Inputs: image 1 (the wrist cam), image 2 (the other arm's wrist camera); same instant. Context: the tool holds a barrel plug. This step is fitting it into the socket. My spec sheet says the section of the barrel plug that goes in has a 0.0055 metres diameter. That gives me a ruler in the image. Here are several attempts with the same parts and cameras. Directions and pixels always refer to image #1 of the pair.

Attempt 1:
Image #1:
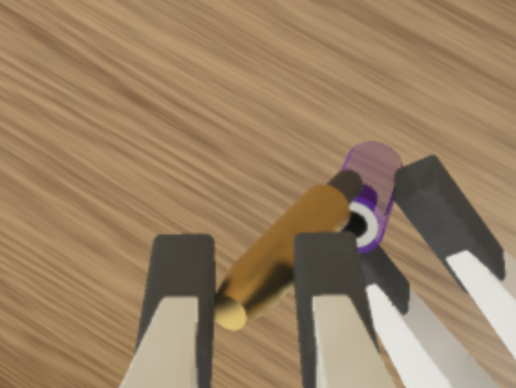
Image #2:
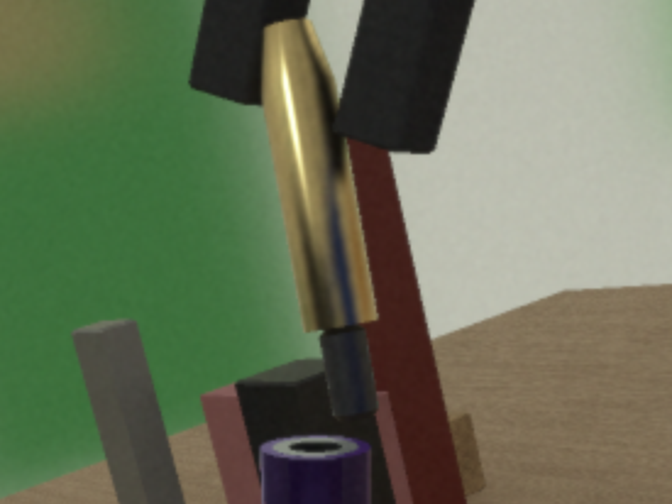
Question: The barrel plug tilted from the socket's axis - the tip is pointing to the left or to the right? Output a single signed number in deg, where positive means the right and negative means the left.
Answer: +11
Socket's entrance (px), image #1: (351, 224)

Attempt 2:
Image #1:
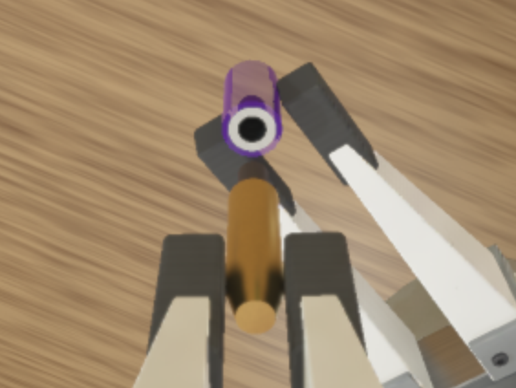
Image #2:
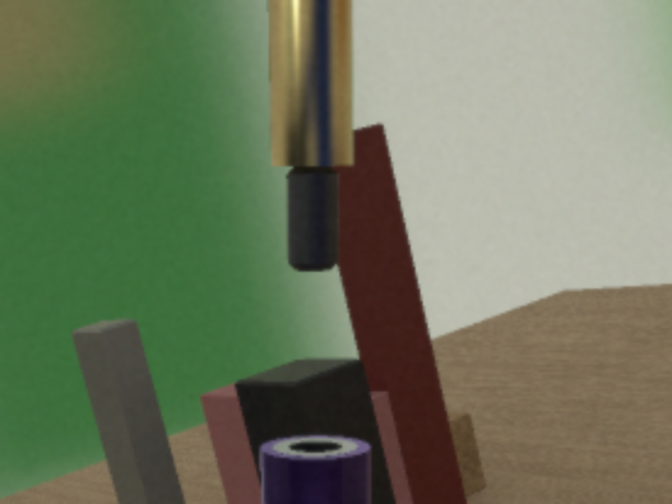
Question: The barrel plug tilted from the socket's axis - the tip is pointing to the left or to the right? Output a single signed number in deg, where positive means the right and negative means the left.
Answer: 0
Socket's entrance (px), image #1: (252, 129)

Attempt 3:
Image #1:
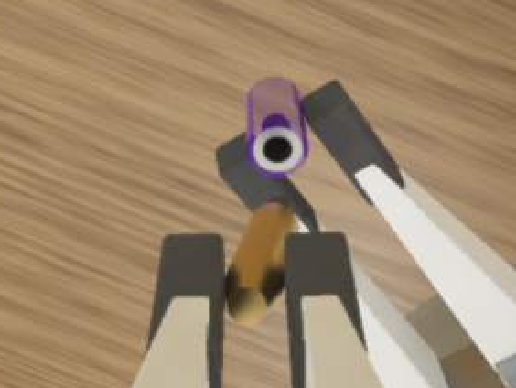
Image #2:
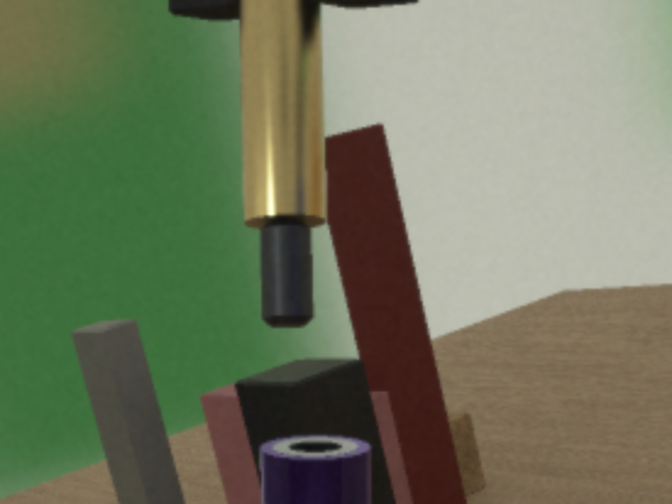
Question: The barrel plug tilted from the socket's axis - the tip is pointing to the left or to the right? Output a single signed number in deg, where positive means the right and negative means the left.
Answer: +7
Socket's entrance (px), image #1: (277, 149)

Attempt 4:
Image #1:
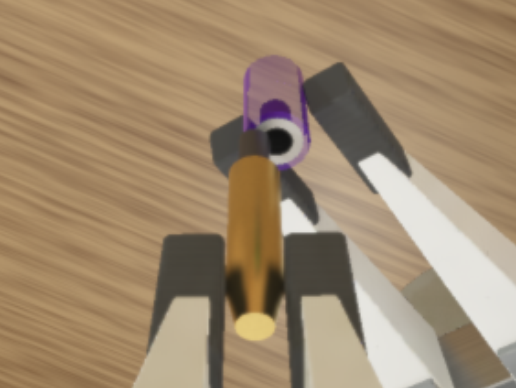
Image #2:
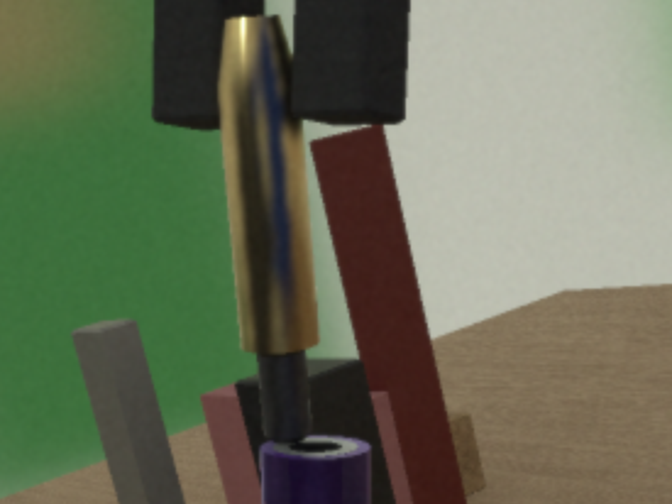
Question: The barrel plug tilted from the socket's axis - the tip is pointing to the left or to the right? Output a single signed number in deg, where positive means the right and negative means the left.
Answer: +1
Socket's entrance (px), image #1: (276, 141)

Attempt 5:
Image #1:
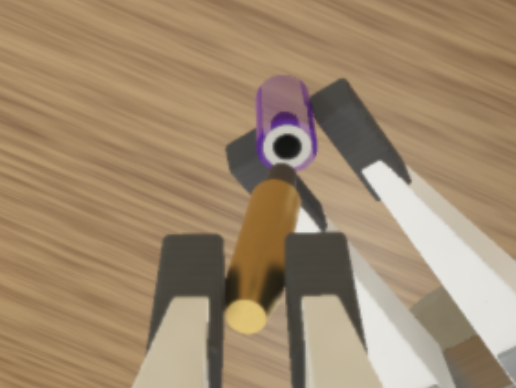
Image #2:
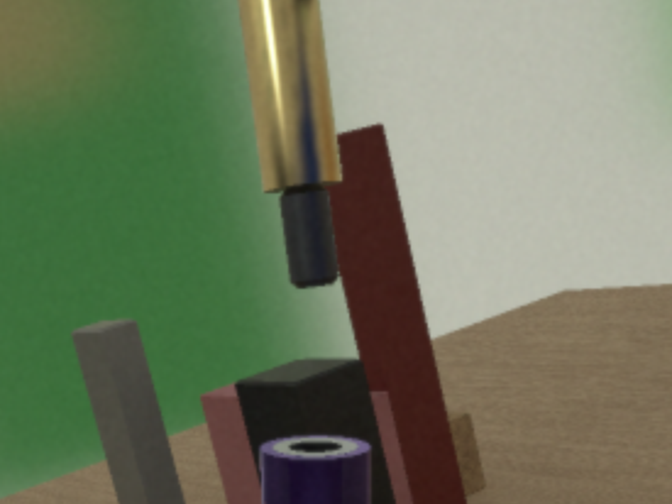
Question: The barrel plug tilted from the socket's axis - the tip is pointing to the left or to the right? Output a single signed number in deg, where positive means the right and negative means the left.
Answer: +8
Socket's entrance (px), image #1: (287, 146)

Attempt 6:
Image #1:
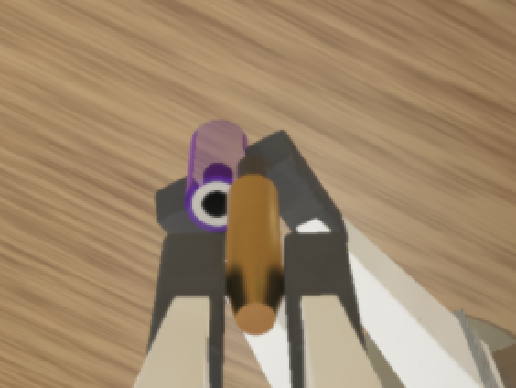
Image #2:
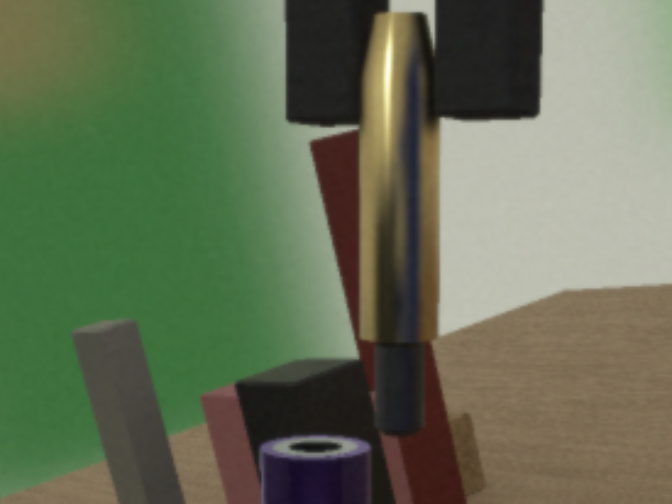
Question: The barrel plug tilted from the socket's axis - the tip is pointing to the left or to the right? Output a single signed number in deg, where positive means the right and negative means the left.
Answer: 0
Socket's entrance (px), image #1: (217, 204)
